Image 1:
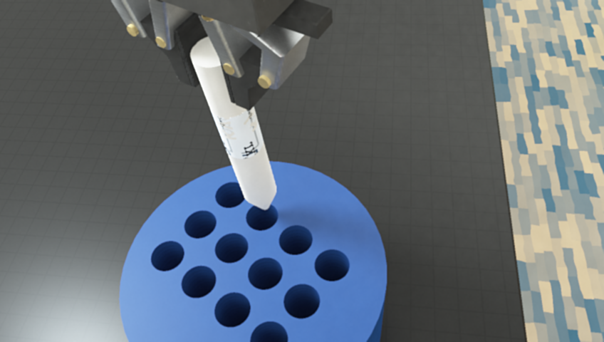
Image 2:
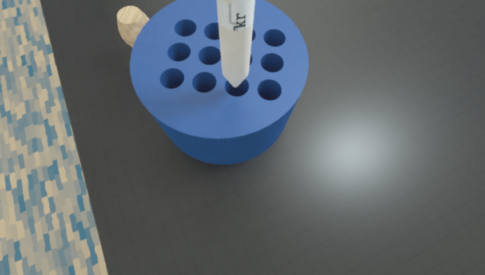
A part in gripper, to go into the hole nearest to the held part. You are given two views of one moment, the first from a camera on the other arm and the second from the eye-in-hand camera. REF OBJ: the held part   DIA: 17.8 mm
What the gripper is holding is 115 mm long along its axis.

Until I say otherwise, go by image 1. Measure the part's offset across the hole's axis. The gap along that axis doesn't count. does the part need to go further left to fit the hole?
yes
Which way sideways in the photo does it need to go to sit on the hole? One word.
left
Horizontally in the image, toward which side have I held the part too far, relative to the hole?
The right.
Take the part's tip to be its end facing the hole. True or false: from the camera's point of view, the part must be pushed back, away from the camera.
False
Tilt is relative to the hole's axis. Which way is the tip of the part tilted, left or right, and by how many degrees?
Right, 2 degrees
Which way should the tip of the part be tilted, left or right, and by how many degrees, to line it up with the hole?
Left, 2 degrees
